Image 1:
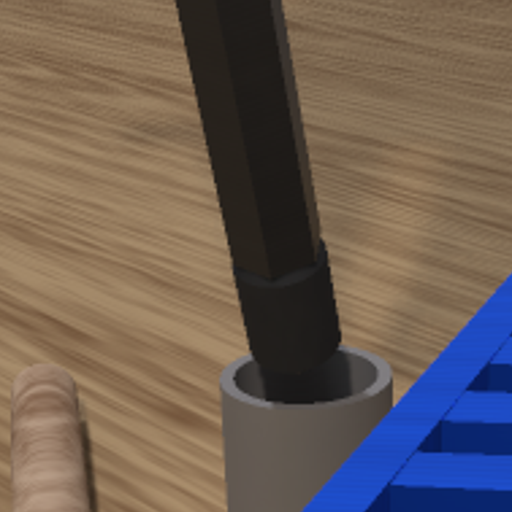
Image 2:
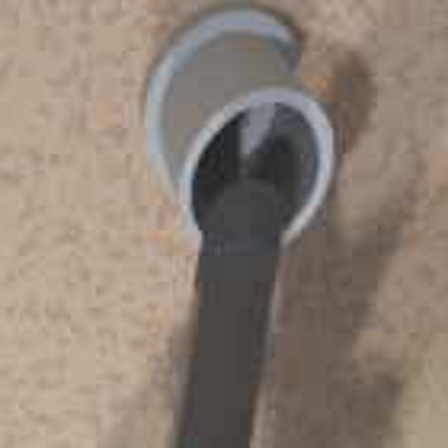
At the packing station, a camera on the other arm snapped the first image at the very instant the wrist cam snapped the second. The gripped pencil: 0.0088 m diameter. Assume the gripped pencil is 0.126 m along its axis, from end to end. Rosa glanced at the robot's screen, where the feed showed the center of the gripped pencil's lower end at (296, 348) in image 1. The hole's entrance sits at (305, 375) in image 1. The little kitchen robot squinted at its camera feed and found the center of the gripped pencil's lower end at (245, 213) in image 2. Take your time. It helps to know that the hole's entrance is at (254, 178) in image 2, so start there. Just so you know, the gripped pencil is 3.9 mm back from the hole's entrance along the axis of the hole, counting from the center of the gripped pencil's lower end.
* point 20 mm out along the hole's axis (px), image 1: (297, 179)
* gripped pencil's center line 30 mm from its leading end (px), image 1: (246, 90)
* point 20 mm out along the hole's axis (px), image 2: (274, 220)
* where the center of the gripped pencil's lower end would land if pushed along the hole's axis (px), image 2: (242, 205)
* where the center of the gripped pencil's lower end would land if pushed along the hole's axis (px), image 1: (298, 385)
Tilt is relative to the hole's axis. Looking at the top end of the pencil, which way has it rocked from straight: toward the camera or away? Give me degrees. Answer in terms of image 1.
Toward the camera, 20.8°
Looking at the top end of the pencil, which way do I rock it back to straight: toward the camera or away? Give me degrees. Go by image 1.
Away from the camera, 20.8°
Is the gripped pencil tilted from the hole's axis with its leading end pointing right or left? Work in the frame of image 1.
right
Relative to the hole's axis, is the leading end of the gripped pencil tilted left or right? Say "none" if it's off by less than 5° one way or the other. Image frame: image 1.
right
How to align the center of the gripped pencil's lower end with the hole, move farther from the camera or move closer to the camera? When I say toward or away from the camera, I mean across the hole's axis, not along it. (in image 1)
farther
